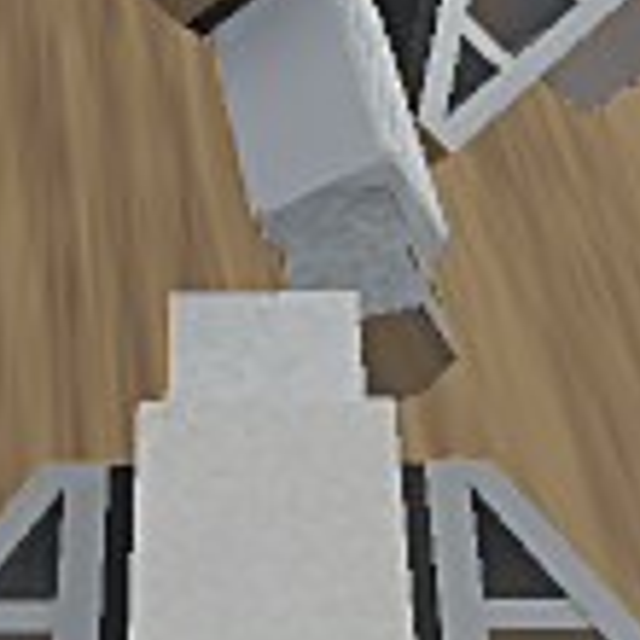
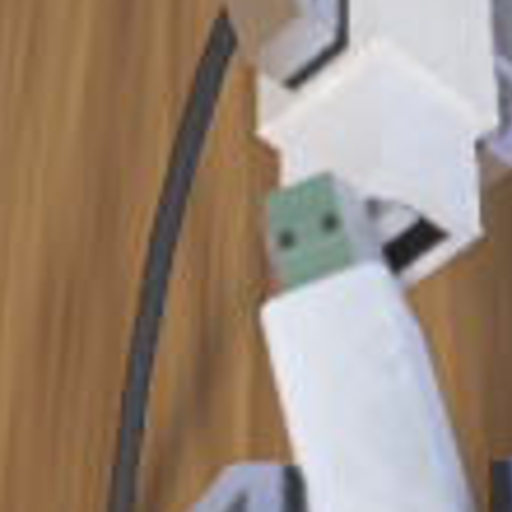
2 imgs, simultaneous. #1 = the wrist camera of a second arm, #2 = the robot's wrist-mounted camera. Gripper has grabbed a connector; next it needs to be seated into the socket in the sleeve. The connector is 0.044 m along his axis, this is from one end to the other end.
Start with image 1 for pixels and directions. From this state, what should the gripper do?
Swing the connector's back end 7° to the right and 8° further from the camera, pivoting on its leading end. Turn it 27° anticlockwise, as seen from its back end. Move the connector 7.5 mm to the left and 0.6 mm nearer to the camera. Then slide it straight in.
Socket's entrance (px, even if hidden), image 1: (263, 374)
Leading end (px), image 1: (386, 358)
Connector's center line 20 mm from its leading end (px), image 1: (332, 159)
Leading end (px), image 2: (311, 210)
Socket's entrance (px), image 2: (381, 239)
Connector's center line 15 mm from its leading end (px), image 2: (348, 348)
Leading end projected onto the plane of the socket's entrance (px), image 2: (310, 193)
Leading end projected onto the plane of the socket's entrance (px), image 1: (388, 376)
